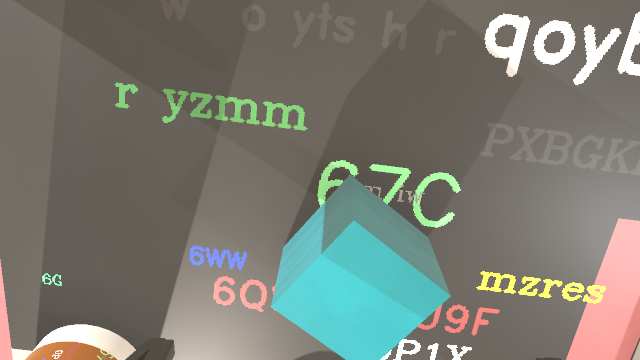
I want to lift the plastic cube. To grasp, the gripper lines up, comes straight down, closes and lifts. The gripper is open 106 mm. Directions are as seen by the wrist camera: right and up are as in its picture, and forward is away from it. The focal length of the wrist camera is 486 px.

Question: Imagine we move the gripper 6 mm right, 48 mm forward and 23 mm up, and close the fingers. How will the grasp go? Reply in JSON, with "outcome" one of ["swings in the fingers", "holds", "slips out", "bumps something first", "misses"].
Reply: {"outcome": "misses"}
